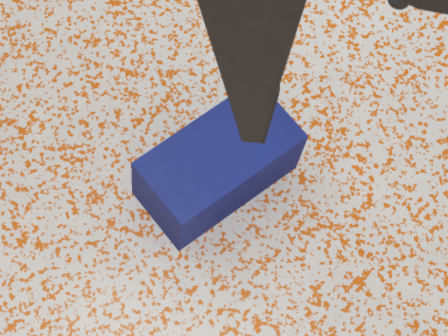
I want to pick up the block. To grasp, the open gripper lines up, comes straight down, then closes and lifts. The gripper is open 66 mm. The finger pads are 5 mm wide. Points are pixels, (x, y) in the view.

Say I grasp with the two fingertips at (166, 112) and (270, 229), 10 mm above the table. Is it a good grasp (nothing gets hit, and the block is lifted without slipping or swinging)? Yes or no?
Yes
